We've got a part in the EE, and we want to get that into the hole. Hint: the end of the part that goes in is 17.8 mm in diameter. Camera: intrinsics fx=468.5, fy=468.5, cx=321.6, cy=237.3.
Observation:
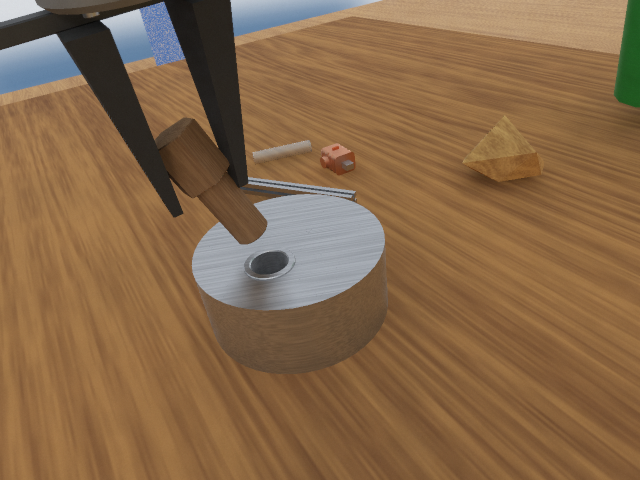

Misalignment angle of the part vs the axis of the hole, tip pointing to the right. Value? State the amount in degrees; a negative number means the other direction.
+24
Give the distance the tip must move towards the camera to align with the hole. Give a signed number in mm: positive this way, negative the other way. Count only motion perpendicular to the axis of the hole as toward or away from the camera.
+12
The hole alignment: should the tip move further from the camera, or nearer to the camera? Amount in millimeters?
nearer, 12 mm
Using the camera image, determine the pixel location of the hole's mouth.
(269, 261)
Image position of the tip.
(253, 232)
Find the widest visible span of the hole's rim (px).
38 px
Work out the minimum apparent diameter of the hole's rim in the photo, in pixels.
22 px
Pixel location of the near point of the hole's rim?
(272, 273)
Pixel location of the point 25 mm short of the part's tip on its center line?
(222, 196)
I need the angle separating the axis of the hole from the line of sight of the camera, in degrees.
54°
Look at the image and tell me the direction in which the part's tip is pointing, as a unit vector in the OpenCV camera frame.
[0.51, 0.67, 0.54]
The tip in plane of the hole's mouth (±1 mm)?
no
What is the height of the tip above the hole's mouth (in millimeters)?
11 mm
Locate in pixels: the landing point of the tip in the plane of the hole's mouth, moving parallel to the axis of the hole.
(258, 249)
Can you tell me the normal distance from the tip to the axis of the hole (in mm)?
13 mm
